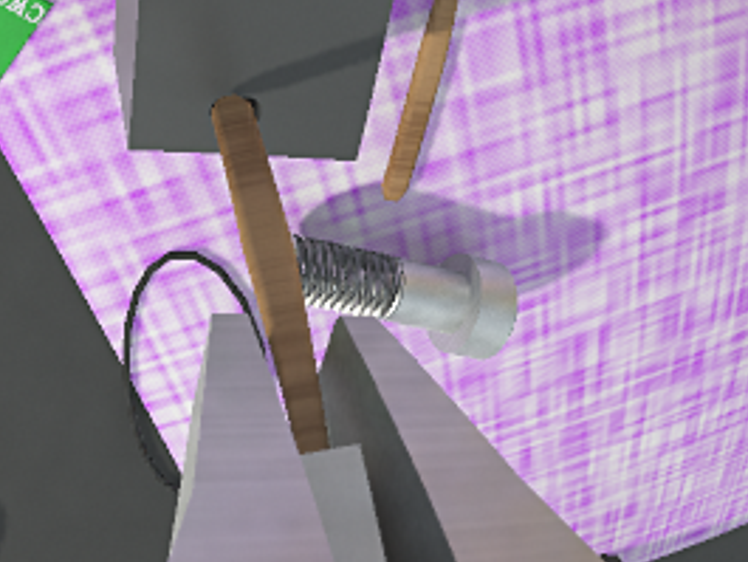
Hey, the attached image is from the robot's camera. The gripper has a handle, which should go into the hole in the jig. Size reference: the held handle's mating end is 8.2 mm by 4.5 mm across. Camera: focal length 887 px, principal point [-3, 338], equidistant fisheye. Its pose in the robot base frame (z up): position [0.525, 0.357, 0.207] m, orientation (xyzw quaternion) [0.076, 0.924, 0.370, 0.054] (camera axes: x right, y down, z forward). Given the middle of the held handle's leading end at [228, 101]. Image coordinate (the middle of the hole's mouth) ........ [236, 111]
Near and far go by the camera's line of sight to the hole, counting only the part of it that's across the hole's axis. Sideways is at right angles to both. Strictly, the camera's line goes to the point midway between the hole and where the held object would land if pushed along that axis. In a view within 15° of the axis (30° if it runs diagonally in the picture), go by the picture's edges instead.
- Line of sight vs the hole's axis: 31 deg
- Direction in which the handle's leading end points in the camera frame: [0.08, -0.69, 0.72]
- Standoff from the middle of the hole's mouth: 0.25 cm
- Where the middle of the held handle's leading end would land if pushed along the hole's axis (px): [226, 95]
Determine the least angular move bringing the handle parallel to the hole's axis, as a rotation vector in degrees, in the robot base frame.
[0, -2, 0]
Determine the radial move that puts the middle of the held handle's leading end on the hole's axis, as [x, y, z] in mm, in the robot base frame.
[-1.8, 3.9, 0.0]
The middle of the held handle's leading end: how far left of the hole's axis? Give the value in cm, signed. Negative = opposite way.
0.07
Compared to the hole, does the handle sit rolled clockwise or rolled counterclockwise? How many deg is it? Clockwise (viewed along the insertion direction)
Counterclockwise, 18 deg
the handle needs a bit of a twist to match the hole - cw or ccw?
cw
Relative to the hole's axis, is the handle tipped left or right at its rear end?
Left
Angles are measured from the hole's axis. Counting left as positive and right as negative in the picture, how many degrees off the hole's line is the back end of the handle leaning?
2°
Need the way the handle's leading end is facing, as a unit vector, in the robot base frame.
[-0.03, 0.01, -1.00]
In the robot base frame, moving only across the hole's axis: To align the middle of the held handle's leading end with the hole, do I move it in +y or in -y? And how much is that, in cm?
+y, 0.39 cm
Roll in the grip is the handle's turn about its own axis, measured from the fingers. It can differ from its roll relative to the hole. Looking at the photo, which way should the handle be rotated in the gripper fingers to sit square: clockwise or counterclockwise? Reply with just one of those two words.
clockwise
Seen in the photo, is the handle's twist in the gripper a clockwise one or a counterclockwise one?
It's a counterclockwise twist.
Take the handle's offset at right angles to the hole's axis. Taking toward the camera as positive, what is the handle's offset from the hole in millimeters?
4.3 mm
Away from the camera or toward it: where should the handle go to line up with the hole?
Away from it
